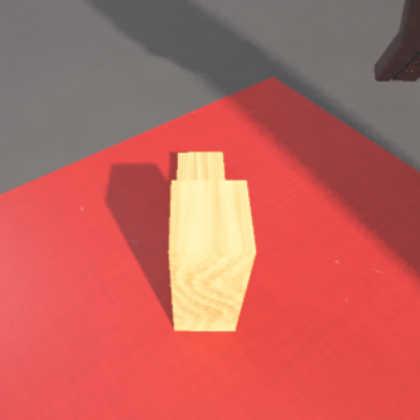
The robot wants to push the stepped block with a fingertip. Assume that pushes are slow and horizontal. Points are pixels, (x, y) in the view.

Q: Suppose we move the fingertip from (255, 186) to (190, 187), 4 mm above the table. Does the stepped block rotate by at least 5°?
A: Yes
